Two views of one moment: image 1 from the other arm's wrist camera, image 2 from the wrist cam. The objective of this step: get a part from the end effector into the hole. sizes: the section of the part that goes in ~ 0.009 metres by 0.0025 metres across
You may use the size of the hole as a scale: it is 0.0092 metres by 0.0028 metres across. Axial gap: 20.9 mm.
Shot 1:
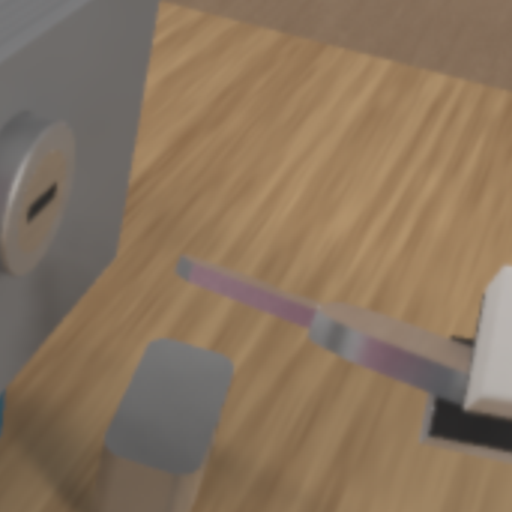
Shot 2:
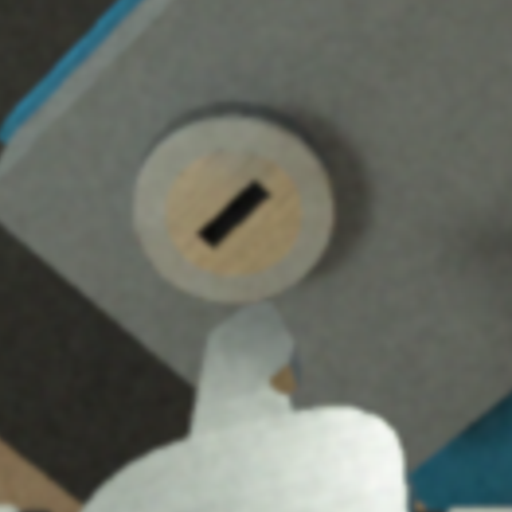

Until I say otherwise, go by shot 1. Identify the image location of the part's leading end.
(180, 263)

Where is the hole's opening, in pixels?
(41, 201)

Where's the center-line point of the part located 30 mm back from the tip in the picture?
(398, 347)

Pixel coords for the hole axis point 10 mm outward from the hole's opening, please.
(107, 223)

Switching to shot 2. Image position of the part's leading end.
(261, 314)

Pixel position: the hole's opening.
(233, 214)

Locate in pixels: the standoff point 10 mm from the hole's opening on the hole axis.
(231, 252)

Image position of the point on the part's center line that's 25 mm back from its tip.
(242, 486)

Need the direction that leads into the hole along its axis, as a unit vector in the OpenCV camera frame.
[0.02, -0.36, 0.93]

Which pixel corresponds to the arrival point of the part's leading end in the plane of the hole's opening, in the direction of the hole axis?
(260, 225)

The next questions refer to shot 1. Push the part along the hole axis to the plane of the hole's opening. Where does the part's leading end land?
(43, 217)

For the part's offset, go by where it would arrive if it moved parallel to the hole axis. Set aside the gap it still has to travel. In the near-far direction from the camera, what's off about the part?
It's too far from the camera.

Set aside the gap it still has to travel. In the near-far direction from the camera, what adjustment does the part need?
Move it nearer the camera.

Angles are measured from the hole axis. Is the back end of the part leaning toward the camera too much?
Yes

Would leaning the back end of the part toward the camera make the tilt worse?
Yes

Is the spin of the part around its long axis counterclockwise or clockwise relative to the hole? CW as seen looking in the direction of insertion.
clockwise

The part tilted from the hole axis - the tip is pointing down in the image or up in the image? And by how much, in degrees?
up, 2°

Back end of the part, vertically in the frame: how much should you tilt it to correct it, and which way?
2°, up

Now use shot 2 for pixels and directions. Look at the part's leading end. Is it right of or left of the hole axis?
right

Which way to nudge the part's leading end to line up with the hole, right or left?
left

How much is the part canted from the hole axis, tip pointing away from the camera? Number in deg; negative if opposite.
-3

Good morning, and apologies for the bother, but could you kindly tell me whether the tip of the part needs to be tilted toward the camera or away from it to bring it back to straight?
Away
